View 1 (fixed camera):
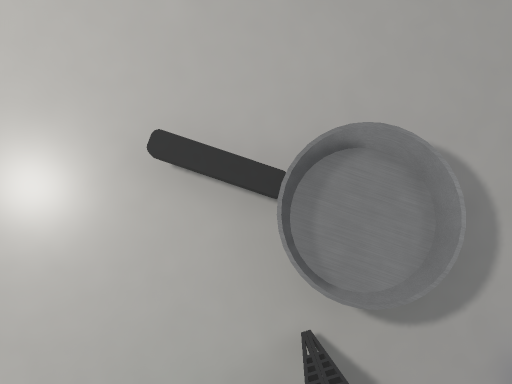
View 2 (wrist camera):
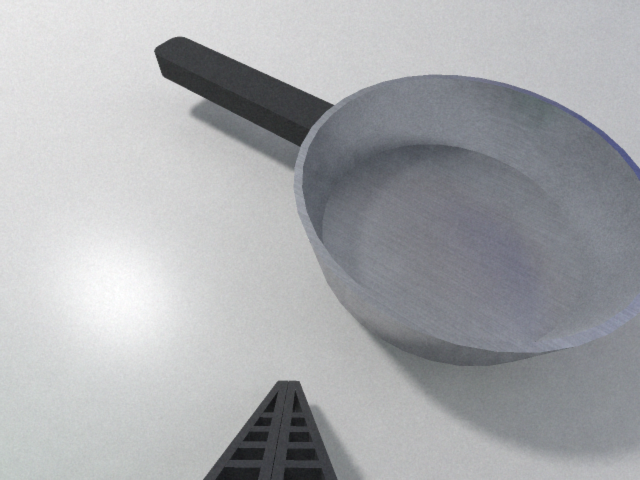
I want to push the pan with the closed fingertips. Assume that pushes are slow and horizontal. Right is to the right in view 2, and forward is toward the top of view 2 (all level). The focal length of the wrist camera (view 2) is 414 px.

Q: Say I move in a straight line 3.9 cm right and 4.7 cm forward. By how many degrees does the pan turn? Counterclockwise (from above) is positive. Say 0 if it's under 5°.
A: 0

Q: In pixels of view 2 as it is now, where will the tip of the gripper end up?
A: [382, 277]
